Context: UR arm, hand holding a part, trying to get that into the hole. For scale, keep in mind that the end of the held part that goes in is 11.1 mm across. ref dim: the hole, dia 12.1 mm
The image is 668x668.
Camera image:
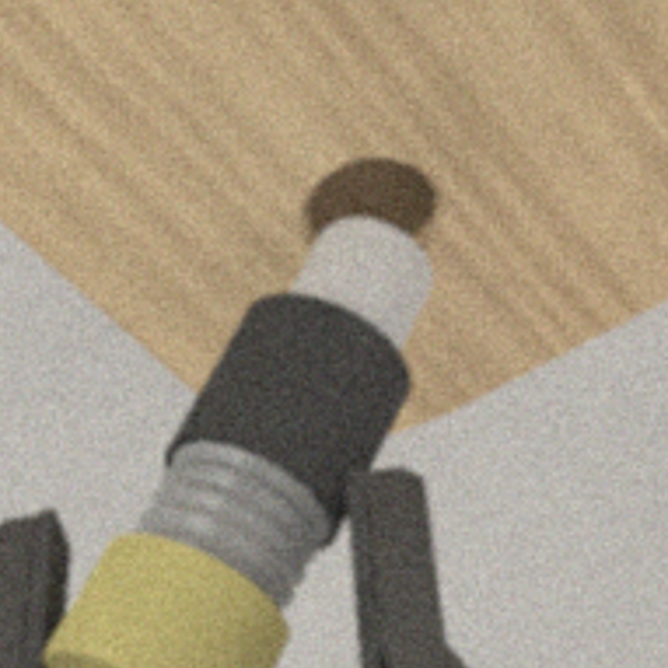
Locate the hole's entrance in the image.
(372, 216)

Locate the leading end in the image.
(377, 259)

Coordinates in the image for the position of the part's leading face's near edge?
(369, 219)

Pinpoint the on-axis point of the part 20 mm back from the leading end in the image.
(285, 430)

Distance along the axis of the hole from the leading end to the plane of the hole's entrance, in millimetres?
4 mm

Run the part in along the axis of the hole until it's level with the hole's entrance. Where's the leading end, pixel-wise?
(374, 230)

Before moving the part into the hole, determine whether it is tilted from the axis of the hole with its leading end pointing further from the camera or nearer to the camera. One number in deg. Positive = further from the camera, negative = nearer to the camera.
-9.2

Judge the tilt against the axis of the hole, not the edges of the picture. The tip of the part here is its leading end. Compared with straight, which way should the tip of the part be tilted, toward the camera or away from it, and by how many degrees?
Away from the camera, 9.2°

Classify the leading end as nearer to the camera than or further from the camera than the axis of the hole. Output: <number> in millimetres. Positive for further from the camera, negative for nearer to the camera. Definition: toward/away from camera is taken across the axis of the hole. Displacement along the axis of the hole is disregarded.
+2

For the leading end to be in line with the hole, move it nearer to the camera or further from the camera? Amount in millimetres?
2 mm nearer

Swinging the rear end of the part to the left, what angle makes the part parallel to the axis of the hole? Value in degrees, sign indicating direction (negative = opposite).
-27.6

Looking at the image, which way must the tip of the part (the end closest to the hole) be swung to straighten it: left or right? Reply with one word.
left
